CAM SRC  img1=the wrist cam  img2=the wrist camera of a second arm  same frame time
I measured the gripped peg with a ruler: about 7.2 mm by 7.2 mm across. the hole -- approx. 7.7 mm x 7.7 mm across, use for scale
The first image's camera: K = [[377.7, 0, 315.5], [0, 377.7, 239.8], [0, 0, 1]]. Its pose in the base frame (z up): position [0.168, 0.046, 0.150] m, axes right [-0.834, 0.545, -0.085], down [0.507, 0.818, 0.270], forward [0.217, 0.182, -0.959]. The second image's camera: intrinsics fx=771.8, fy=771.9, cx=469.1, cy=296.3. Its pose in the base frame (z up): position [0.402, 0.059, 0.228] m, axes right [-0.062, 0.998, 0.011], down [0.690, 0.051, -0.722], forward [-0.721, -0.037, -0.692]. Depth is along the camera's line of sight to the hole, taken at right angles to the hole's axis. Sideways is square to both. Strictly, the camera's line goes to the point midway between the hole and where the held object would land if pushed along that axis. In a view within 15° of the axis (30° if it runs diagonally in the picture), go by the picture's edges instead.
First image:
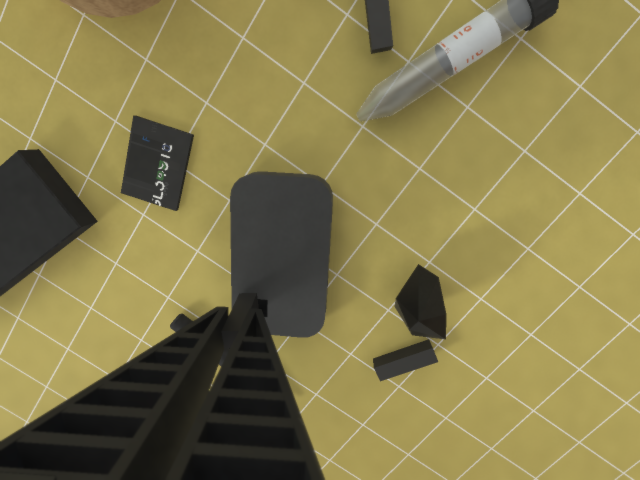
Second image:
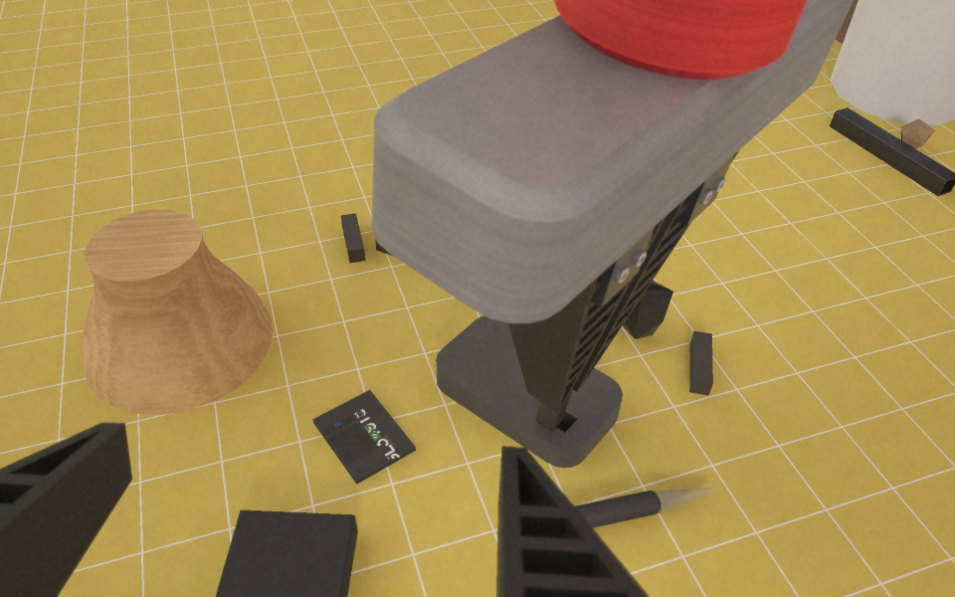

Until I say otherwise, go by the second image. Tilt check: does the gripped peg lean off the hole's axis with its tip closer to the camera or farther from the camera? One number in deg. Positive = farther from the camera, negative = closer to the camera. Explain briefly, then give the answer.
Tip at (549, 420)
10 mm back along its center line: (554, 402)
If it were straight, that would be at (551, 402)
The difference has a component of 0.0 px closer to the camera
At about 2.31 px/mm, that's 0.0 / 2.31 = 0.0 mm
Its rear end leans asin(0.0 / 10) = 0° that way
Final answer: 0
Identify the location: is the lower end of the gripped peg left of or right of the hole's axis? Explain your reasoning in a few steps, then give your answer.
Tip at (549, 420), hole at (562, 419)
Gap along the axis ≈ 0.6 mm
Pushed straight in, it lands at (548, 421)
Its miss has a component of 12.9 px left
Scale that way ≈ 2.89 px/mm
Offset = 12.9 / 2.89 = 4.5 mm
Final answer: left
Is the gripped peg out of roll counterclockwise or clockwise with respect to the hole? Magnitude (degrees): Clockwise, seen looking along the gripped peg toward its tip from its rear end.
6 deg counterclockwise
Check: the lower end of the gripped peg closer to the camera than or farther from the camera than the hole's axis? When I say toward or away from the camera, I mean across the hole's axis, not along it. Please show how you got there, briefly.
The second image: tip at (549, 420), hole at (562, 419)
The first image: tip at (249, 300), hole at (258, 307)
Let g be the gap along the axis, d the offset away from the second image's camera, and s the offset to the right in the second image
s ≈ -4.4 mm
In the second image it looks -1.0 mm out along the axis: 0.61 g + 0.79 d + 0.01 s = -1.0
In the first image it looks -0.9 mm out along the axis: 0.49 g - 0.7 d + 0.53 s = -0.9
Solving: g = 0.6 mm, d = -1.6 mm
Final answer: closer
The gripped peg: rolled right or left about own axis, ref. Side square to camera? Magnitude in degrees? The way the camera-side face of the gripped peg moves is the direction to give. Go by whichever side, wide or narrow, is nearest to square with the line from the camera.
16 deg left
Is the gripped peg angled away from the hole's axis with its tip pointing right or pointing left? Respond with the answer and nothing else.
left
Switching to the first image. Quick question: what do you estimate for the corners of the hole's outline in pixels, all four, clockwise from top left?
(248, 298), (267, 300), (267, 317), (248, 315)
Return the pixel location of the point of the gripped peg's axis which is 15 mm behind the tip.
(240, 321)
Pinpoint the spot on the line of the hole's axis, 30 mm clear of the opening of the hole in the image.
(237, 347)
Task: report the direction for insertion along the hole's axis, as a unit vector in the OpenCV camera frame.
[0.09, -0.27, 0.96]
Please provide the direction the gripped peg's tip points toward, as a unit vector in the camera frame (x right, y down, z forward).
[0.04, -0.36, 0.93]
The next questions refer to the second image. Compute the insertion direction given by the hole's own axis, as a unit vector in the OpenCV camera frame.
[-0.01, 0.72, 0.69]
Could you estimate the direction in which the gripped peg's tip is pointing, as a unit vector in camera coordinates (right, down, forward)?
[-0.11, 0.70, 0.70]
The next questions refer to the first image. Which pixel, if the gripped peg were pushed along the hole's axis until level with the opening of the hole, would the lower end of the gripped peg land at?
(249, 300)
